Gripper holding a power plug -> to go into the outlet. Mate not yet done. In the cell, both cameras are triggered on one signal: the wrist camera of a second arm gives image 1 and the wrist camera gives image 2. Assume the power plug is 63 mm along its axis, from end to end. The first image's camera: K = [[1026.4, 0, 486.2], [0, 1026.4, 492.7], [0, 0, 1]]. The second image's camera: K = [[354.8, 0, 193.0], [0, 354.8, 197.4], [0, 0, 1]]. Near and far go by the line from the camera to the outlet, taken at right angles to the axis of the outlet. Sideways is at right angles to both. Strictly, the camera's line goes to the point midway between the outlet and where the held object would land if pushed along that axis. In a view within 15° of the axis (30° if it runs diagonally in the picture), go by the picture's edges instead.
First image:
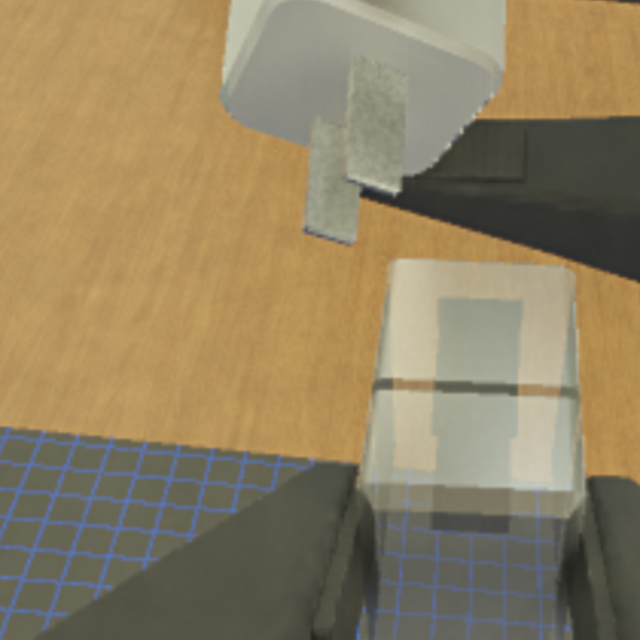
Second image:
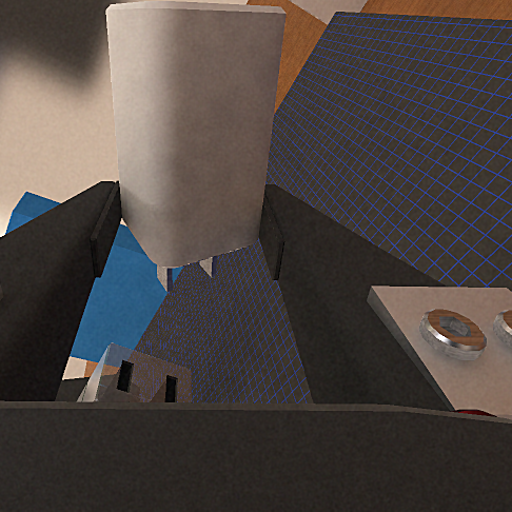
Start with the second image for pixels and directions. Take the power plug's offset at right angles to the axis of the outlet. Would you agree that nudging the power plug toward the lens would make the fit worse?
No

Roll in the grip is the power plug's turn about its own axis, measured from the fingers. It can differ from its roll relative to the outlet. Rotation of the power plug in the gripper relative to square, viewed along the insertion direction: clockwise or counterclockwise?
Counterclockwise

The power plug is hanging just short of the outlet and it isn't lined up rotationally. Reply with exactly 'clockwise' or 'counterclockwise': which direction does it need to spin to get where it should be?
clockwise

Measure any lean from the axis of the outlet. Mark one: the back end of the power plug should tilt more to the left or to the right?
right
